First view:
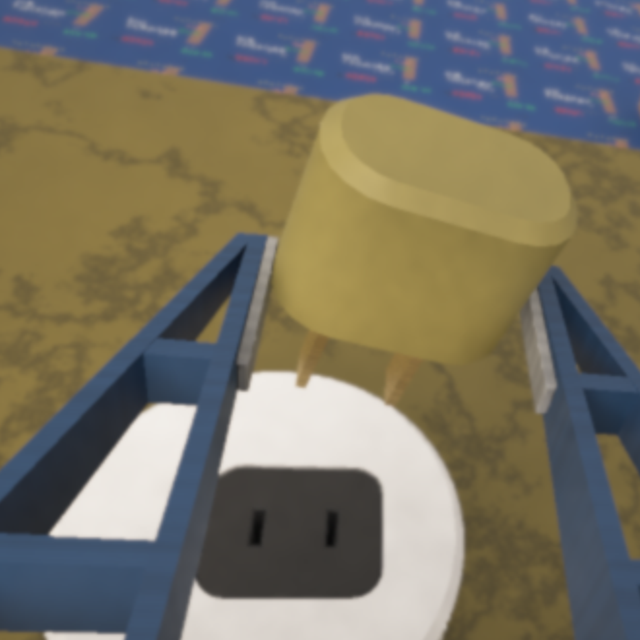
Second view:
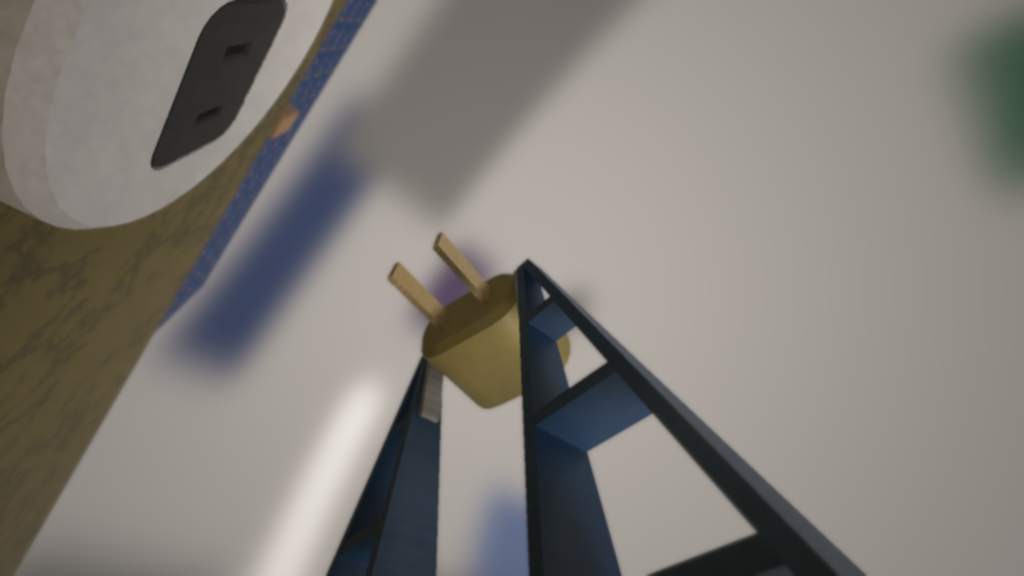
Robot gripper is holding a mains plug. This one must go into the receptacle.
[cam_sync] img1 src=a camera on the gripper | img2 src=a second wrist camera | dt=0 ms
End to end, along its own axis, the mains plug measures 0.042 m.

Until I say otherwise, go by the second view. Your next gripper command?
Tilt the mains plug's back end 13 degrees up in the image, pivoting on its leading end. Shift the mains plug 5.7 mm up in the image and 0.7 mm toward the camera. Then push it straight in.

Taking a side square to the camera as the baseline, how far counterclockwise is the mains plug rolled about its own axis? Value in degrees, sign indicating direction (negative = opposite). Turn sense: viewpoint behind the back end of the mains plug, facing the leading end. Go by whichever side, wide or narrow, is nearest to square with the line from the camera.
28

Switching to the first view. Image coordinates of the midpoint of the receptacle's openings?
[295, 527]

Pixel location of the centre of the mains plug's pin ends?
[346, 379]

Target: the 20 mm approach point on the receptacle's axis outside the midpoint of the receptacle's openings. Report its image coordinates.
[301, 457]

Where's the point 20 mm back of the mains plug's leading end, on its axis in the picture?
[393, 288]

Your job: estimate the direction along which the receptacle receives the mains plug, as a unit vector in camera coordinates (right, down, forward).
[-0.19, 0.80, 0.57]

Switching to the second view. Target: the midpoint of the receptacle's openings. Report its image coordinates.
[222, 84]

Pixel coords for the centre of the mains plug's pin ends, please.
[413, 254]

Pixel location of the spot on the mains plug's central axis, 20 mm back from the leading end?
[471, 316]

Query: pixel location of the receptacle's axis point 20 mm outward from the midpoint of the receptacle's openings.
[335, 165]

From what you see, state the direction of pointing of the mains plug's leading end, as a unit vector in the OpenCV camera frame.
[-0.57, -0.69, -0.44]

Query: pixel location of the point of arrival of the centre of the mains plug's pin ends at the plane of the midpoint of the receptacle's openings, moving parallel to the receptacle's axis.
[203, 113]

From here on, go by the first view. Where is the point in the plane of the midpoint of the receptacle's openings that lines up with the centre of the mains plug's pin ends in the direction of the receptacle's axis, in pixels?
[325, 540]

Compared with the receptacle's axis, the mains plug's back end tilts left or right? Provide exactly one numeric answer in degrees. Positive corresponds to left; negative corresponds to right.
-12

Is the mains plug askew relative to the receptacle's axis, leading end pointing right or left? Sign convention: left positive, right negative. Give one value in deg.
12
